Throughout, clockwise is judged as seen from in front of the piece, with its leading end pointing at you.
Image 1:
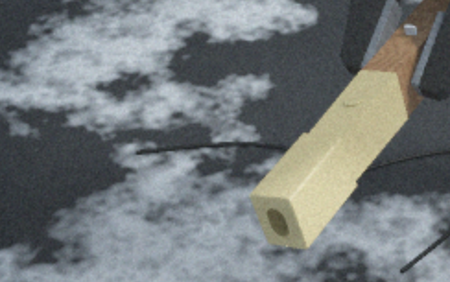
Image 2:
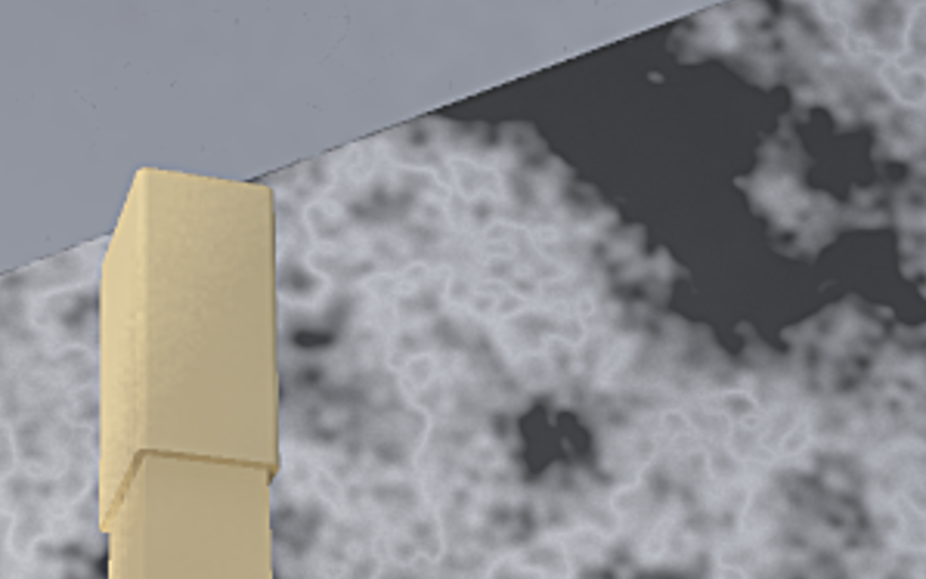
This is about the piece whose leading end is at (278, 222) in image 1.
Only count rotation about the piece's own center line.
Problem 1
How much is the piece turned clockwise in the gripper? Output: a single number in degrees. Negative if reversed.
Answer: -14
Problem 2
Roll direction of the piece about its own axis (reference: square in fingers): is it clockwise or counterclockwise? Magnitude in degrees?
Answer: 14 degrees counterclockwise
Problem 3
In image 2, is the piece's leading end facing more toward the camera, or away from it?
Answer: Away
